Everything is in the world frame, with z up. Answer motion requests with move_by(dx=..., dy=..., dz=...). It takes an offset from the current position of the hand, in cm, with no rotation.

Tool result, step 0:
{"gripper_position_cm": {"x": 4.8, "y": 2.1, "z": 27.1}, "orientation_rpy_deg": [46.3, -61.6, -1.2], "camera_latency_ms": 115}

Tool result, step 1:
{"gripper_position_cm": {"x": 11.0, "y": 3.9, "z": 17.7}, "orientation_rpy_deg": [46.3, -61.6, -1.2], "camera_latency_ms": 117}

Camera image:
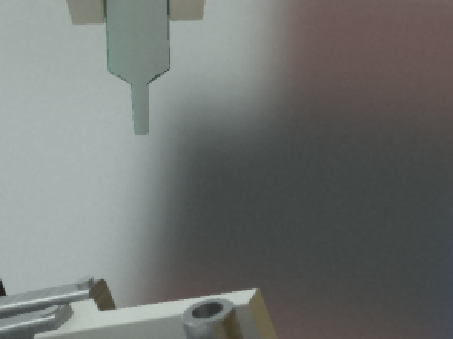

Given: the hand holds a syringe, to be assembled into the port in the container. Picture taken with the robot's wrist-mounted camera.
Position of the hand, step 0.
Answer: {"x": 4.8, "y": 2.1, "z": 27.1}

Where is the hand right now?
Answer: {"x": 11.0, "y": 3.9, "z": 17.7}

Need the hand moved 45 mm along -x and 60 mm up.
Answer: move_by(dx=-4.5, dy=0.0, dz=6.0)
